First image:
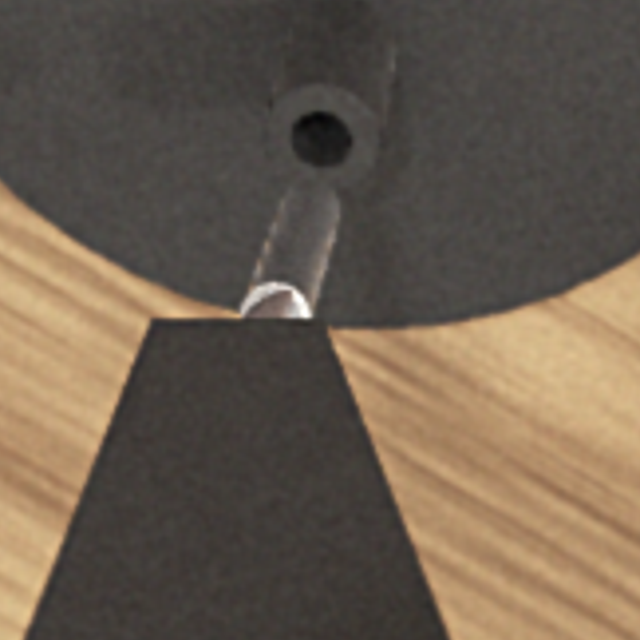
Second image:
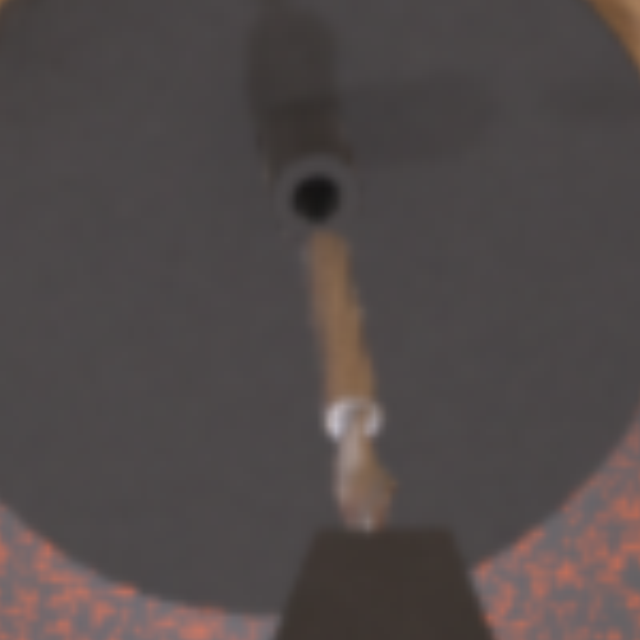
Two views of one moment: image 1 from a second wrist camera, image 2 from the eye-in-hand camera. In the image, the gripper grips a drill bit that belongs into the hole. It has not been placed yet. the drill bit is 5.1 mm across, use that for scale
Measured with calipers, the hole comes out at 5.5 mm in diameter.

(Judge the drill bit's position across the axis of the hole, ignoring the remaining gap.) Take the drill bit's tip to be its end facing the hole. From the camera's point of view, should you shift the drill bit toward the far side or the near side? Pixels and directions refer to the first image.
The far side
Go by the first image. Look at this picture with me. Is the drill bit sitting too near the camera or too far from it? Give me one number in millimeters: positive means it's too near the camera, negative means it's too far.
+0.6 mm
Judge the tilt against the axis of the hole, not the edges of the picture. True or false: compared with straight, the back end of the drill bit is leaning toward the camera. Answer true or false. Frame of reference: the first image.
true
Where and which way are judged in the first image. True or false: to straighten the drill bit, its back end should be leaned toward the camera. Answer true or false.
false
